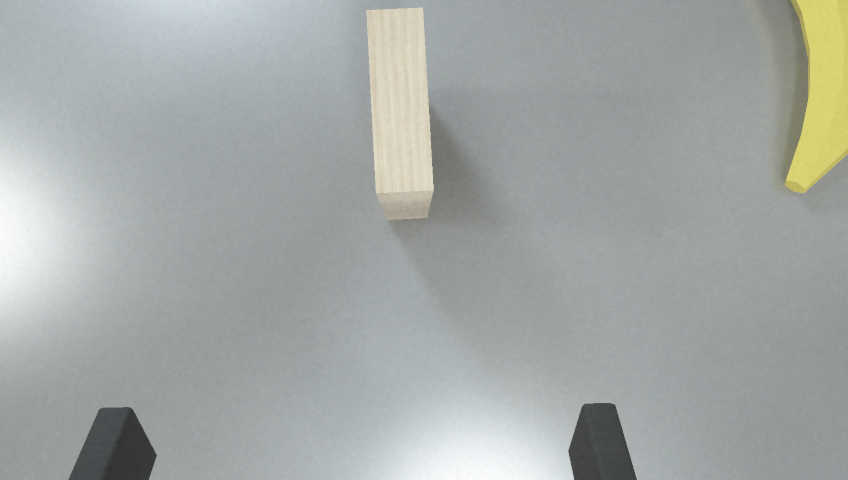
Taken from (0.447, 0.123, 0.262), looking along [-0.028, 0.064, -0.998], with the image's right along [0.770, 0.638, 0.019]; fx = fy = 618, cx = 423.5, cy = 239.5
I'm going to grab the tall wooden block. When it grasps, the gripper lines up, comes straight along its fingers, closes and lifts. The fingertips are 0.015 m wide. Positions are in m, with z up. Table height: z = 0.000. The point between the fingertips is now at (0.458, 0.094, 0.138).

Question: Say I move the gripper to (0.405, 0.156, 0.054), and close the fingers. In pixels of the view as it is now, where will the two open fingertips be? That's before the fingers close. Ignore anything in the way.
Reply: (255, 126) and (501, 126)

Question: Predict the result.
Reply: It's held firmly, and lifts cleanly.
